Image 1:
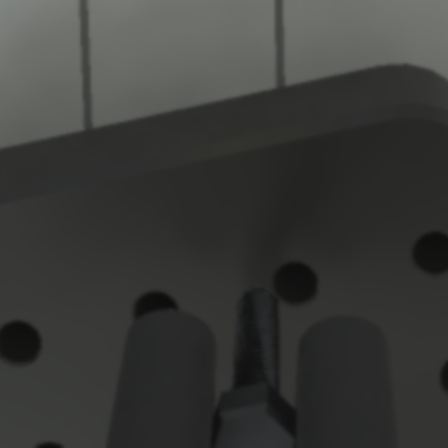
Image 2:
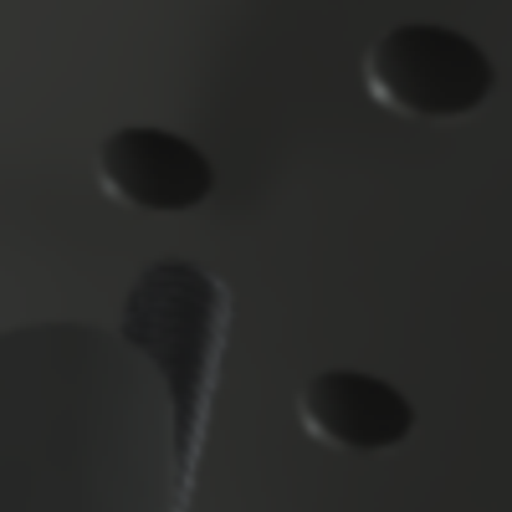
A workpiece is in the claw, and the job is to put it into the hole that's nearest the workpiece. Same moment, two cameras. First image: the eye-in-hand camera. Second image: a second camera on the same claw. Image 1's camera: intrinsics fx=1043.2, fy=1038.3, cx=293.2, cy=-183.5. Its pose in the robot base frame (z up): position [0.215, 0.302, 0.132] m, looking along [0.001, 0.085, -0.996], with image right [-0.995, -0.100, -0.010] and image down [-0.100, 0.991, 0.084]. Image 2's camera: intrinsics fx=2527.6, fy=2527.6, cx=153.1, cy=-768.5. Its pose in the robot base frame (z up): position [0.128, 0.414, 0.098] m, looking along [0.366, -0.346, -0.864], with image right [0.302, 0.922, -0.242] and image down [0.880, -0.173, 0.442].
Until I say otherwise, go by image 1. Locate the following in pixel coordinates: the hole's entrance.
(295, 284)
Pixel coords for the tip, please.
(258, 305)
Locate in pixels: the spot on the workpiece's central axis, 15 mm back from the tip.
(255, 392)
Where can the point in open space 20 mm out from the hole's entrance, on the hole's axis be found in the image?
(293, 393)
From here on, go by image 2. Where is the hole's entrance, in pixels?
(154, 174)
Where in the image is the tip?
(183, 296)
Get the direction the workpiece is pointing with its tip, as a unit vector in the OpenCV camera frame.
[0.23, -0.42, 0.88]
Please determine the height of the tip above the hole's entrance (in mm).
3.4 mm
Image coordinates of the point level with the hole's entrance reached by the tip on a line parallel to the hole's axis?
(200, 237)
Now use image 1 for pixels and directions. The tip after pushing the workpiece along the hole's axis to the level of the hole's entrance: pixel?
(259, 288)
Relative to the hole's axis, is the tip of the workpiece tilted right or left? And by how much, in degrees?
Left, 1.2 degrees
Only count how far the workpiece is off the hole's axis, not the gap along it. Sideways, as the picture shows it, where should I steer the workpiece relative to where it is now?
Further right
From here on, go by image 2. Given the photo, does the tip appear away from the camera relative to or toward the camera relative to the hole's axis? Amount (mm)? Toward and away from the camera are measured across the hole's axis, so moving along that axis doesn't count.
Away, 3.0 mm
